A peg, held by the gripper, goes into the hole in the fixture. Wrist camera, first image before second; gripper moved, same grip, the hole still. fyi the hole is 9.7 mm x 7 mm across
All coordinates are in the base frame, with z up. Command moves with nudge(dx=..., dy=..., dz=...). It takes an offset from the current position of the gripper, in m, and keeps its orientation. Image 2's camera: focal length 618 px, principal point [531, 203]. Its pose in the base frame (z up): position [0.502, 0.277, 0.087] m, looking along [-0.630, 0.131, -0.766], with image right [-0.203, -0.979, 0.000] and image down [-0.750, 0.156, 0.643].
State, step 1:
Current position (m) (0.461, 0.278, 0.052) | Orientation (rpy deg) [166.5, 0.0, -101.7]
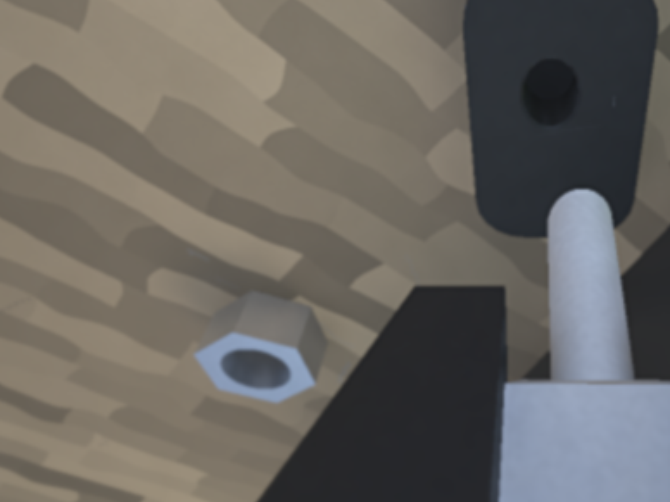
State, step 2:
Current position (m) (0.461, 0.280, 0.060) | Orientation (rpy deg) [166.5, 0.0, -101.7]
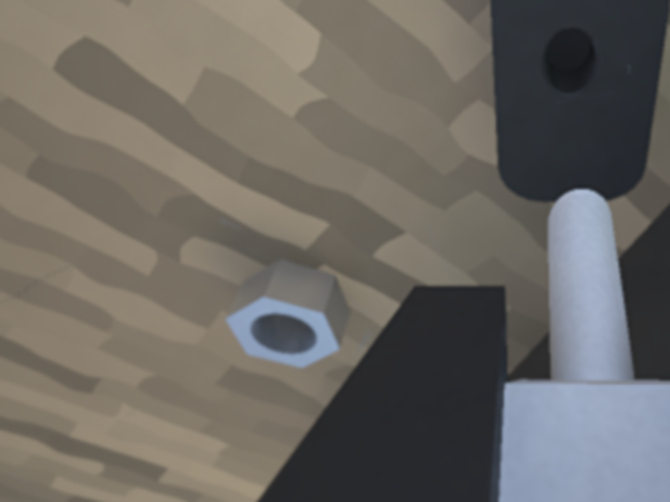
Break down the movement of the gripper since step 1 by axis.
(0.000, 0.002, 0.008)

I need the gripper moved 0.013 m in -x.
nudge(dx=-0.013, dy=0.000, dz=0.000)
